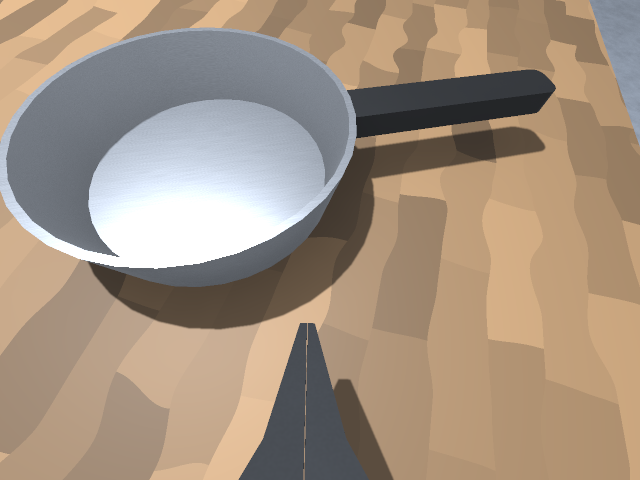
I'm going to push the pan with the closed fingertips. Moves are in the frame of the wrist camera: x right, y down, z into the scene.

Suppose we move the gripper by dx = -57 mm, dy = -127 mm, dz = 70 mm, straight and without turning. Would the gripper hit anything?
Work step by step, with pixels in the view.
Path of the gripper's tip: (306, 344) to (209, 71)
Height above the table: 38 mm to 38 mm
After 36 mm, a finger hits the pan at (268, 236).
Answer: Yes.

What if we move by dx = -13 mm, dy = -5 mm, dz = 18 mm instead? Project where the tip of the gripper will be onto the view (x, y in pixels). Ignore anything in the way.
(274, 314)

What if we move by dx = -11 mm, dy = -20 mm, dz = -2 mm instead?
(273, 284)

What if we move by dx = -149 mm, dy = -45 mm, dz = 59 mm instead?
(23, 219)

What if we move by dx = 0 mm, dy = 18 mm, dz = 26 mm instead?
(309, 366)
